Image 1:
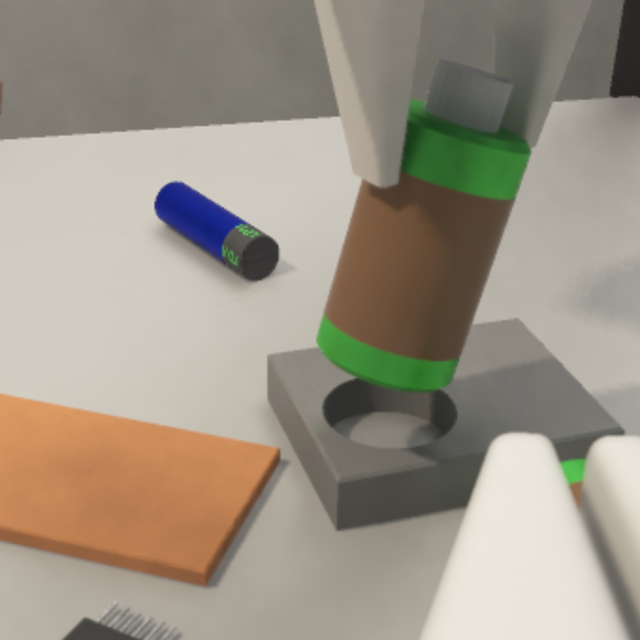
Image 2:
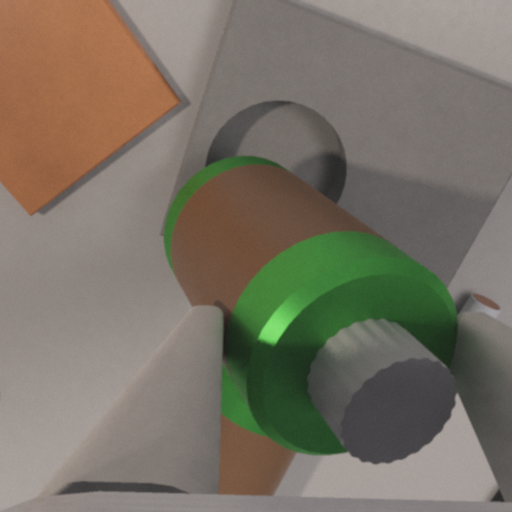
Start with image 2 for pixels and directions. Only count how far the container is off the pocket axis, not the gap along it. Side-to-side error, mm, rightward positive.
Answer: -12 mm
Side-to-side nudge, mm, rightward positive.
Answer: 12 mm
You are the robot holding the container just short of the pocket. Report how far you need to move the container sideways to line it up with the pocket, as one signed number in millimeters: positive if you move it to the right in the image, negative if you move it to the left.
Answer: +12 mm
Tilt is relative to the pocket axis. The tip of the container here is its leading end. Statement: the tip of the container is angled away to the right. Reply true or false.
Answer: false
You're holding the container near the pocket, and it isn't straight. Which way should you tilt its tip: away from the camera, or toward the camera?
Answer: away
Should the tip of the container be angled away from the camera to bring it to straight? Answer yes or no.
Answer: yes
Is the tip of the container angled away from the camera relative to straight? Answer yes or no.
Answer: no
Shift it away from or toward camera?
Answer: Toward
